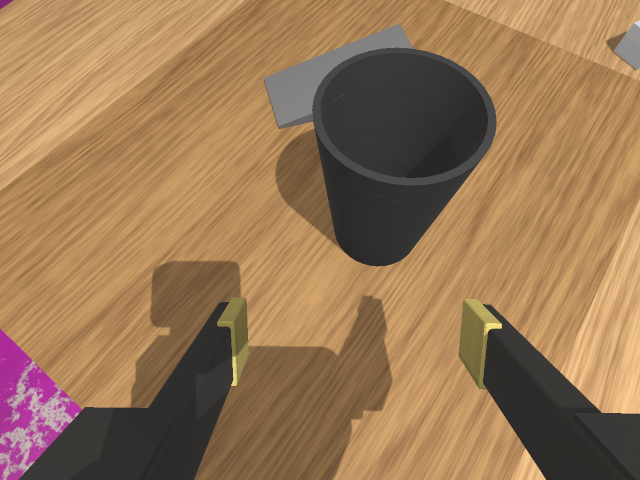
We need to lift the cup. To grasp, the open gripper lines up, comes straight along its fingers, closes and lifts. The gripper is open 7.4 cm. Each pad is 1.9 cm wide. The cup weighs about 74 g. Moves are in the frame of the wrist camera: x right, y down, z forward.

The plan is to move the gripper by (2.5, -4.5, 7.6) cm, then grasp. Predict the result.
It's held firmly, and lifts cleanly.

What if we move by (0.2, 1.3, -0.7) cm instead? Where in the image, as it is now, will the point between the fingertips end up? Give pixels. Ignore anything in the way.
(362, 369)

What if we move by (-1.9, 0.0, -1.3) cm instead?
(295, 335)
